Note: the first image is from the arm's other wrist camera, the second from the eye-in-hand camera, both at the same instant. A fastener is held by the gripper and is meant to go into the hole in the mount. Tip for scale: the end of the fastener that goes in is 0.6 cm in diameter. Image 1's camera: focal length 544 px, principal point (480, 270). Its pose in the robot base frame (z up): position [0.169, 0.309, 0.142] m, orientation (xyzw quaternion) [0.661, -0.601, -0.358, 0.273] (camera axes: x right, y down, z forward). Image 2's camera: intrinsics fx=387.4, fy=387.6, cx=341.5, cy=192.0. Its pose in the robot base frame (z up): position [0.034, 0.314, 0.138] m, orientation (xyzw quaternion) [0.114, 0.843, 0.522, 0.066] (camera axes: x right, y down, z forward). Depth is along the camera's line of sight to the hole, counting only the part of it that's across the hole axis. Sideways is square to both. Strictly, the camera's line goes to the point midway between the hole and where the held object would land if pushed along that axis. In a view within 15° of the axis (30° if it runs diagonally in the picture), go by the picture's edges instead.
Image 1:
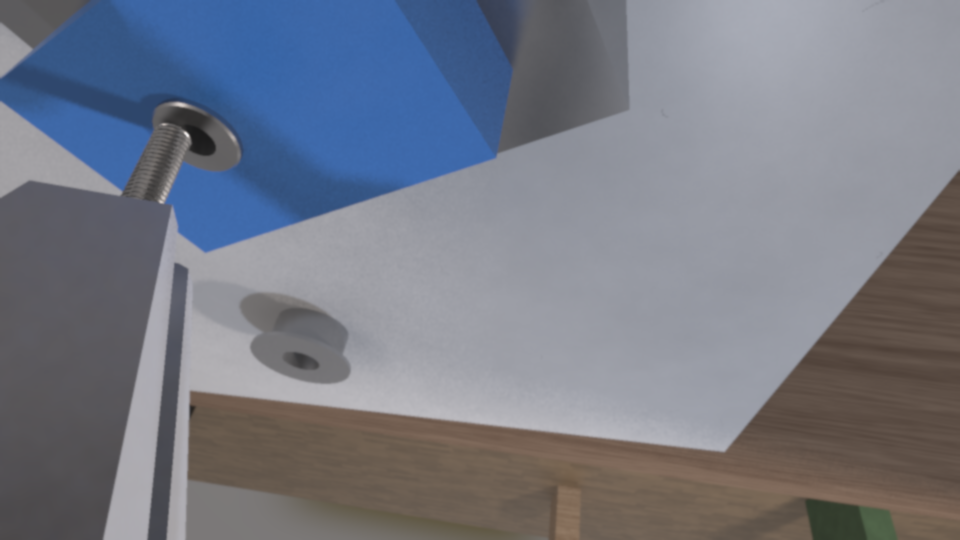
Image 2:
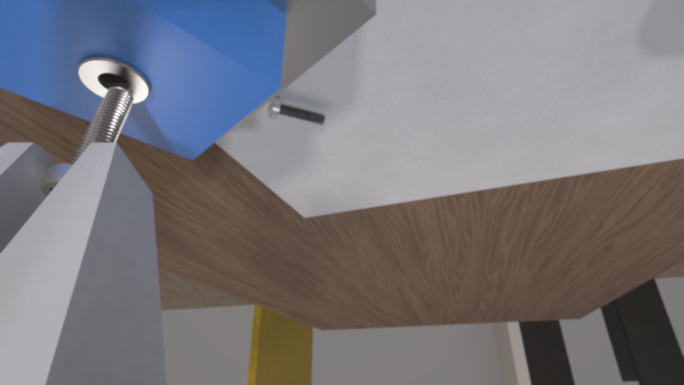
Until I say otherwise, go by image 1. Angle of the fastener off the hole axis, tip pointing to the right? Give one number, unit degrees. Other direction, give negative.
-7
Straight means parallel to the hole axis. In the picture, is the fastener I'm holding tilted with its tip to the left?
Yes
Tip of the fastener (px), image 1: (173, 135)
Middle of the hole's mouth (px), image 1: (195, 140)
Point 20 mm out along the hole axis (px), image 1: (137, 224)
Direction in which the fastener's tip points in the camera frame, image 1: [0.00, -0.82, 0.57]
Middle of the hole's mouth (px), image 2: (114, 83)
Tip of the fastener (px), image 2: (121, 95)
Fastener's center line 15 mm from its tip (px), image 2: (99, 140)
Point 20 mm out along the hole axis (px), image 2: (90, 155)
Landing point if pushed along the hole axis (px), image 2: (121, 93)
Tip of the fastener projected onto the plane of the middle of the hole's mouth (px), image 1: (174, 133)
